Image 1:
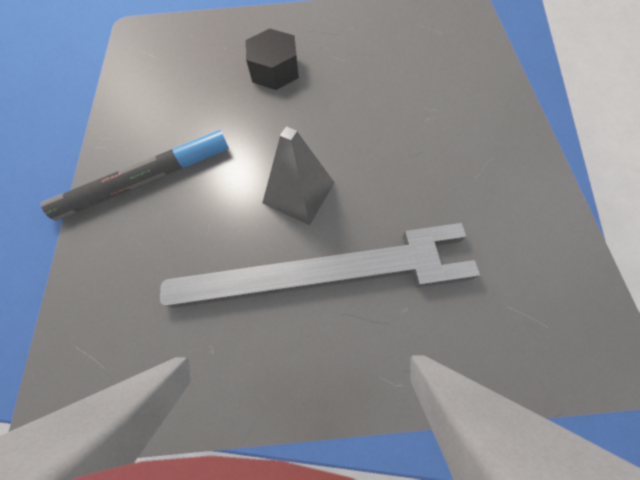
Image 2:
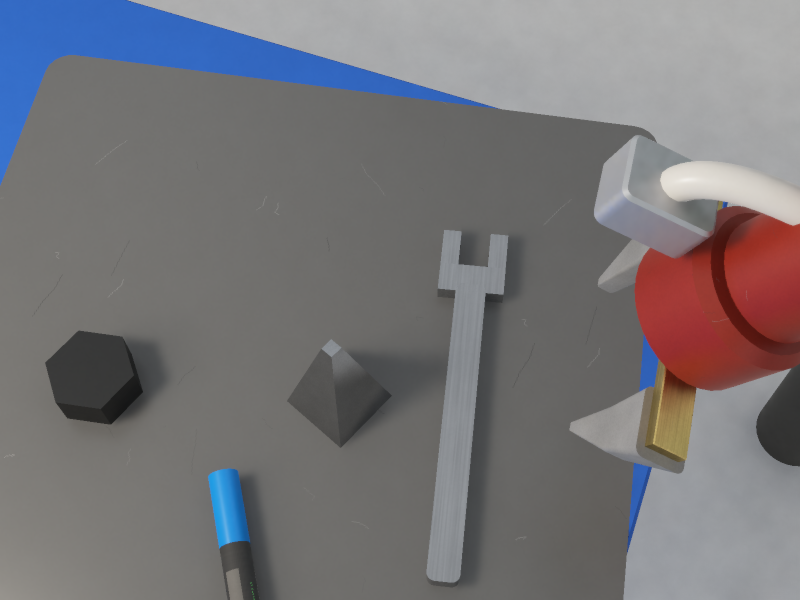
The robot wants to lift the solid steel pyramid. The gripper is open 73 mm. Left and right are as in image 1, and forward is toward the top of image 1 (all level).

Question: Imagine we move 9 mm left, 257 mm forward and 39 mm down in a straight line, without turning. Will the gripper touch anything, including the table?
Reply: No.
